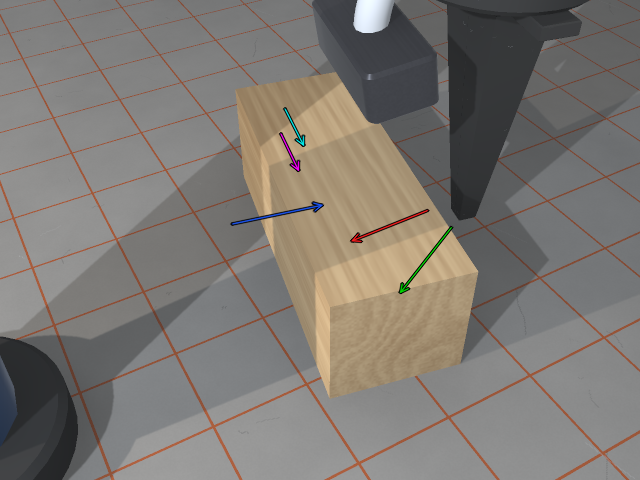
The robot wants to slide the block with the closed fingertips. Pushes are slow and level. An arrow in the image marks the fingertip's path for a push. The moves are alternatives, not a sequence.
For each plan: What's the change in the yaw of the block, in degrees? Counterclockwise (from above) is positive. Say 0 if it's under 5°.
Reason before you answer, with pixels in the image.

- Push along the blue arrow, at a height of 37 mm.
Center of mass: (338, 215)
Path: (232, 223) to (321, 205)
The line of the push goes through the center of mass.
That leaves almost no lever to turn it.
Answer: 0

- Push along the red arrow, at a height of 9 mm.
Center of mass: (338, 215)
Path: (427, 210) to (352, 240)
Looking along the push, its line passes 1 mm left of the center of mass.
That leaves almost no lever to turn it.
Answer: 0

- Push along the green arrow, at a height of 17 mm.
Center of mass: (338, 215)
Path: (451, 227) to (400, 292)
Looking along the push, its line passes 44 mm left of the center of mass.
Pushing on the left turns it clockwise.
Answer: -15
